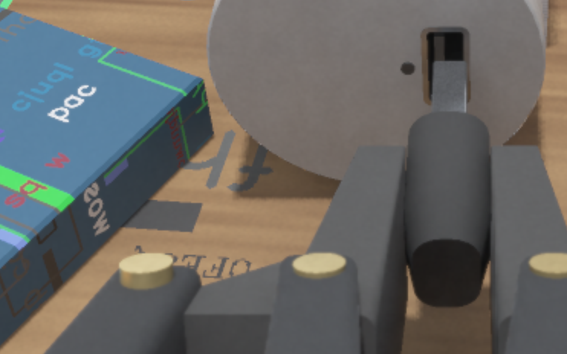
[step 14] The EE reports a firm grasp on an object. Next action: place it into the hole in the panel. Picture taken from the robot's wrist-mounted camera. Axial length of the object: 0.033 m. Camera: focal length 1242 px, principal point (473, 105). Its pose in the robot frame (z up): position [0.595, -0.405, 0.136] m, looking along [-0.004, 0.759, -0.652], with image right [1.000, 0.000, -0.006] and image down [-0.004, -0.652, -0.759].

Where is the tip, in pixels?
(450, 94)
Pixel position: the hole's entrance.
(446, 67)
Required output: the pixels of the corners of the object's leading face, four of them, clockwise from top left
(433, 60), (466, 60), (467, 126), (435, 126)
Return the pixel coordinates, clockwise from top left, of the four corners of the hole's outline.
(426, 31), (463, 31), (464, 101), (429, 101)
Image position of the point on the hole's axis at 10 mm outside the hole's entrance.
(444, 114)
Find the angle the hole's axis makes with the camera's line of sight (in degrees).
39
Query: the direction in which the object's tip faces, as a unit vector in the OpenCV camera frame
[0.00, -0.65, 0.76]
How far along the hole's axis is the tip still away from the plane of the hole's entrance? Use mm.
5.7 mm
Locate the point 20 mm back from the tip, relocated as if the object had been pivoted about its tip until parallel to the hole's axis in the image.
(448, 197)
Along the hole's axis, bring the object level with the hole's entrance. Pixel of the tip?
(451, 68)
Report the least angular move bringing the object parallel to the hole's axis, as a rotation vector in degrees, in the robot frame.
[0, 0, 0]
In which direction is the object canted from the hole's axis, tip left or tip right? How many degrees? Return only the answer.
0°
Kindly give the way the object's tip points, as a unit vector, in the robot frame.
[0.00, 1.00, 0.00]
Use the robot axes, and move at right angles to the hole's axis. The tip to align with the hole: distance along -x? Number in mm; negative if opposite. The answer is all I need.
0.7
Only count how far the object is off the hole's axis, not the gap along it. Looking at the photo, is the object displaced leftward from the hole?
No
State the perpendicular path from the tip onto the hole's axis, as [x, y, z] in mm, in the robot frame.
[-0.7, 0.0, 0.2]
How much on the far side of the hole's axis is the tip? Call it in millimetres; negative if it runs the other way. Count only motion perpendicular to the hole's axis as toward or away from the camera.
0.2
